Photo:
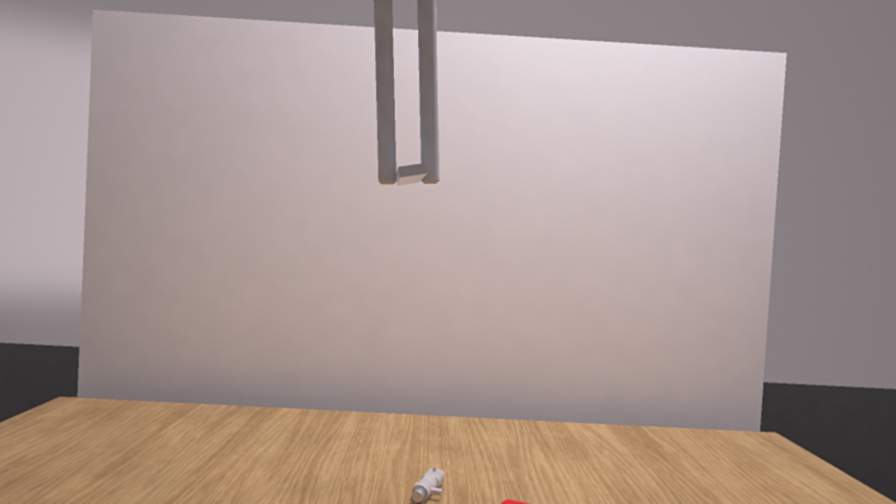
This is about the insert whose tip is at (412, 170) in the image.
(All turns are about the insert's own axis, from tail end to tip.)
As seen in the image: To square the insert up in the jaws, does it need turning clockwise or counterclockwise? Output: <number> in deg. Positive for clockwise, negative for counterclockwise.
7.9
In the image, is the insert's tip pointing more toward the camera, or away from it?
Toward
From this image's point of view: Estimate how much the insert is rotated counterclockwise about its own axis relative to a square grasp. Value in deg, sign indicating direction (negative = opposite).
7.9
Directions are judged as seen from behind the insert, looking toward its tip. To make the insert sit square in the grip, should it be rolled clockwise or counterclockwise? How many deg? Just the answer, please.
7.9° counterclockwise
